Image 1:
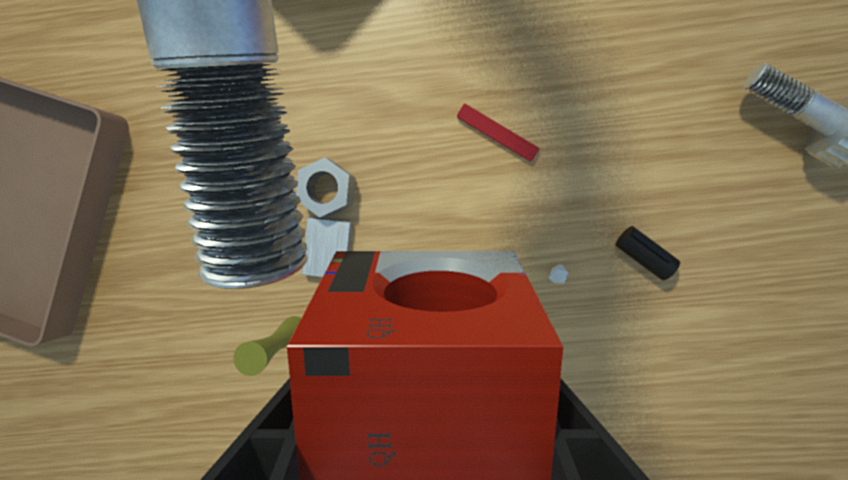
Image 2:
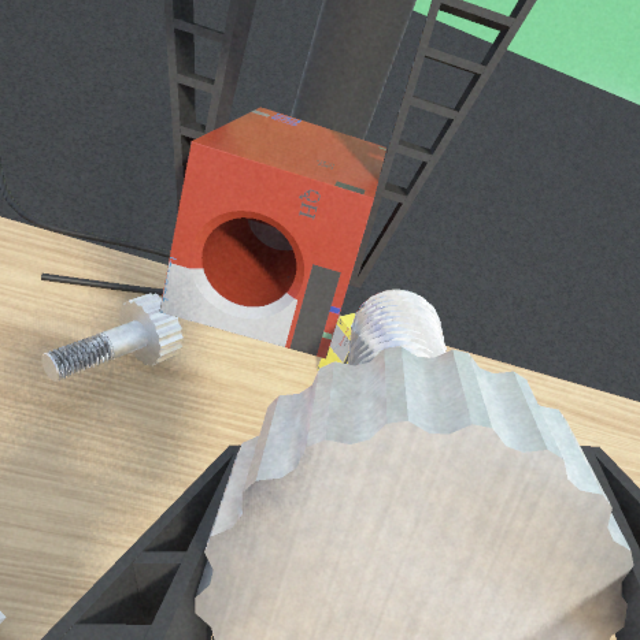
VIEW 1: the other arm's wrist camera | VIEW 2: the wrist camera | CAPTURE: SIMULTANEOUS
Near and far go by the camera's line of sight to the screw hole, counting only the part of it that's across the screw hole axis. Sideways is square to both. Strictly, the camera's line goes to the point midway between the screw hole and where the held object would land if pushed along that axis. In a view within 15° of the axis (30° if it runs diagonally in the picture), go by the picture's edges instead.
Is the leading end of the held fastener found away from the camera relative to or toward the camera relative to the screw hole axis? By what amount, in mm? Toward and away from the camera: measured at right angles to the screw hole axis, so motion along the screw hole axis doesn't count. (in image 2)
2 mm away
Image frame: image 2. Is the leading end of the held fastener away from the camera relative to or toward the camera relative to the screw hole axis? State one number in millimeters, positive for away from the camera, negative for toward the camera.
+2
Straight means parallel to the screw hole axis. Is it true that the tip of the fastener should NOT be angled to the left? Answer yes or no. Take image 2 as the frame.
yes
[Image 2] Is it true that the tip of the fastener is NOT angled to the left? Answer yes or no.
no
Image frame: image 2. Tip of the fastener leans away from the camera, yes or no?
Yes
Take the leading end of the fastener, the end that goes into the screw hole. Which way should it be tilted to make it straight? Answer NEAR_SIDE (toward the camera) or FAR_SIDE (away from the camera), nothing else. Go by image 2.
NEAR_SIDE
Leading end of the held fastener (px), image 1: (255, 267)
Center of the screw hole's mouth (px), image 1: (440, 281)
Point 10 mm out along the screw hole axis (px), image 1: (440, 228)
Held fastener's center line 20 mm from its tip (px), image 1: (236, 162)
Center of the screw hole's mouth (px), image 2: (247, 266)
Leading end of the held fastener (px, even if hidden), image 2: (395, 329)
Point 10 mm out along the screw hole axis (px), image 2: (235, 282)
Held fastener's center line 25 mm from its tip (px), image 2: (399, 381)
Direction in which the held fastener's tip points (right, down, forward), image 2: [-0.05, -0.36, 0.93]
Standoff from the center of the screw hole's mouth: 1 mm
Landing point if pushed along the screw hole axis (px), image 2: (395, 327)
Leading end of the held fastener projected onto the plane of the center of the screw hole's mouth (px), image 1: (256, 272)
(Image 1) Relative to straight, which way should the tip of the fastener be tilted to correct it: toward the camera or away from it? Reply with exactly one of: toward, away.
toward
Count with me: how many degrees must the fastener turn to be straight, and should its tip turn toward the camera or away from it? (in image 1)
1.9 degrees, toward the camera.
